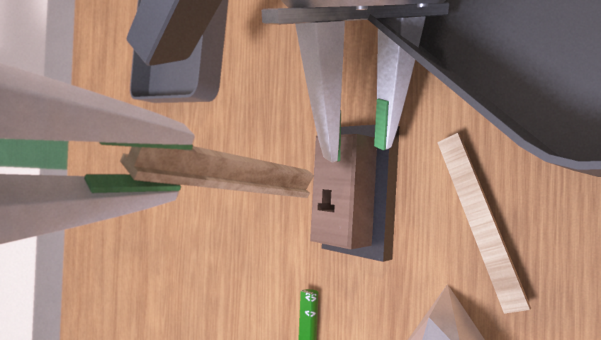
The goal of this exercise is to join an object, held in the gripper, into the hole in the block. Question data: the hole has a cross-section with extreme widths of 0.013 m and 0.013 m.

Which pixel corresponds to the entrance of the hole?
(326, 200)
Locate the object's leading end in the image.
(305, 182)
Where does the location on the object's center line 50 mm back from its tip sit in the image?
(229, 169)
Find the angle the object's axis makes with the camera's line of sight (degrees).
37 degrees
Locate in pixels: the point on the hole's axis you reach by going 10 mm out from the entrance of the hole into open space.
(315, 200)
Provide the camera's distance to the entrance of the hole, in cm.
22.5 cm
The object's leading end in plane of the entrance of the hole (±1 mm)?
no
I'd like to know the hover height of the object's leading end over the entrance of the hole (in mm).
36 mm
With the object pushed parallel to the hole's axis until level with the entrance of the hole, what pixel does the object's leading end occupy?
(348, 183)
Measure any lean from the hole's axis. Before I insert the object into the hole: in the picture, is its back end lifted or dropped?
Lifted
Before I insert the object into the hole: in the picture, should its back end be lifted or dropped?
Dropped
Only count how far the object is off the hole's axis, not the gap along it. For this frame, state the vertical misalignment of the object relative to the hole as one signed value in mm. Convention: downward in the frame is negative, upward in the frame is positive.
+10 mm
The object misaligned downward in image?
No
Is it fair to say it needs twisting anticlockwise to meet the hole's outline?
Yes
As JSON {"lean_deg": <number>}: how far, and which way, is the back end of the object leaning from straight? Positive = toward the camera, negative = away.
{"lean_deg": 6}
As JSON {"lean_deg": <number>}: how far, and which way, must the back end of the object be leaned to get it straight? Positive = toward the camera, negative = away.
{"lean_deg": -6}
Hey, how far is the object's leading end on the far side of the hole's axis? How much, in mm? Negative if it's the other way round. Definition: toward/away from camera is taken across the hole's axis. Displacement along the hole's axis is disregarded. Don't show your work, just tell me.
-16
